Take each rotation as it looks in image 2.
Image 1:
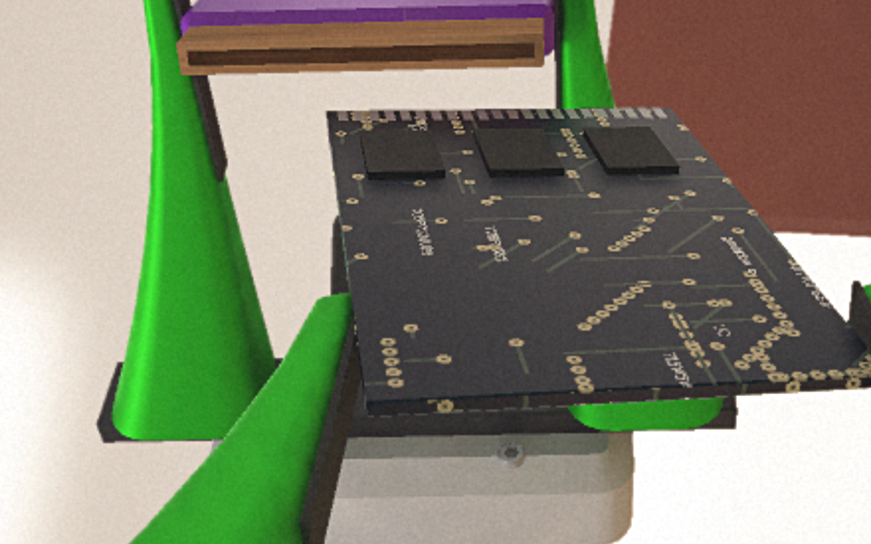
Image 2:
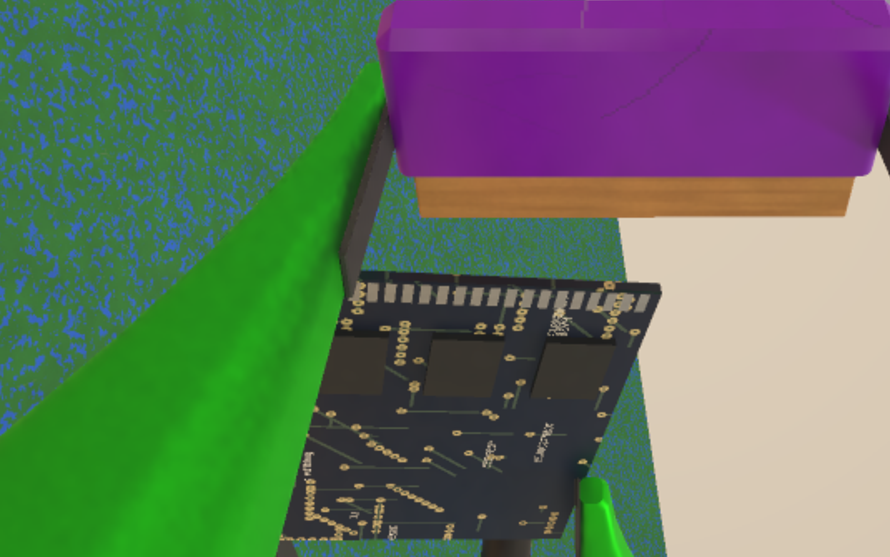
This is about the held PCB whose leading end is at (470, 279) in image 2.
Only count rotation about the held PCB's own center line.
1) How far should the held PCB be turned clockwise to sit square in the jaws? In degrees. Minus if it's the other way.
4.9
